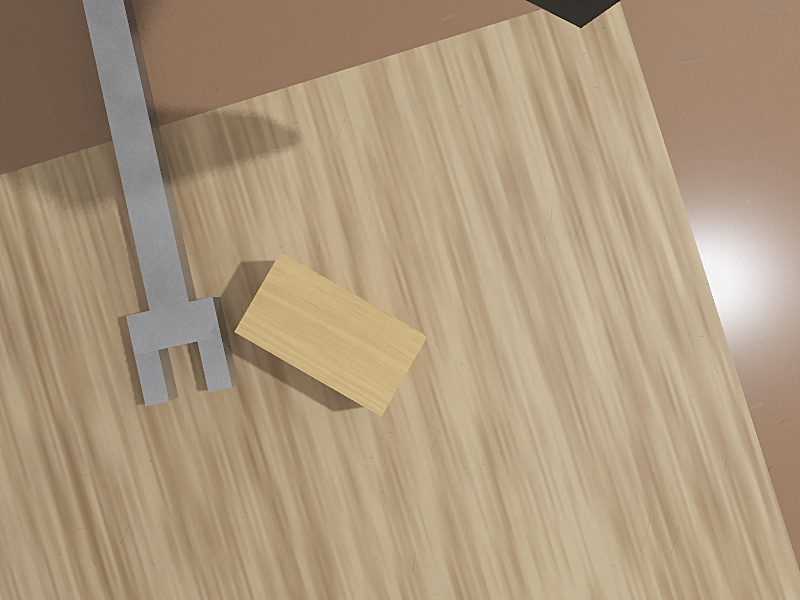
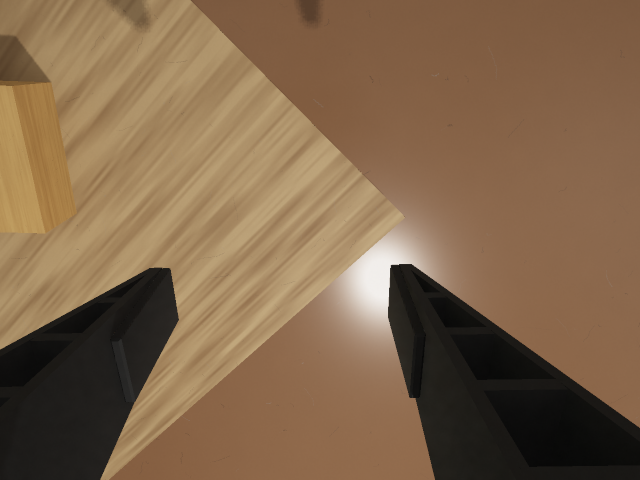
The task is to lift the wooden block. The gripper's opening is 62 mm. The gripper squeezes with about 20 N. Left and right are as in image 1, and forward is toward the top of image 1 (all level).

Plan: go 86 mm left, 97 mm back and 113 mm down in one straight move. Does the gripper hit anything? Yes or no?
Yes
